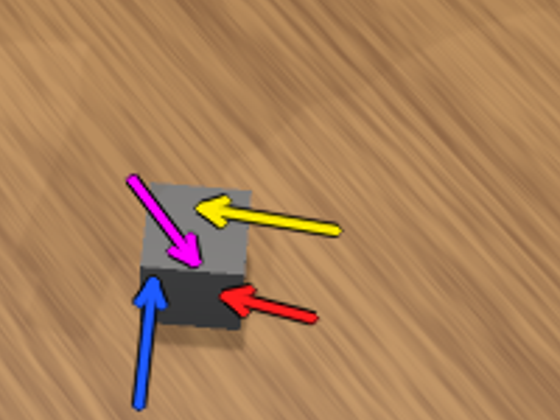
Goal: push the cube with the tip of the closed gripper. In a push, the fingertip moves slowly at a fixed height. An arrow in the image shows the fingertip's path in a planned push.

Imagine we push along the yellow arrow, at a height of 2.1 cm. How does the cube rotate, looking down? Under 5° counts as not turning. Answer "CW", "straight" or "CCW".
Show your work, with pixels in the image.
The push goes from (336, 230) to (201, 208).
In the image, it goes mostly left.
The center of mass is at (195, 256). Projected to the push's height, it's at (195, 250).
The push's line passes above the center of mass.
Pushing left, above the center of mass, turns it counterclockwise.
Answer: CCW
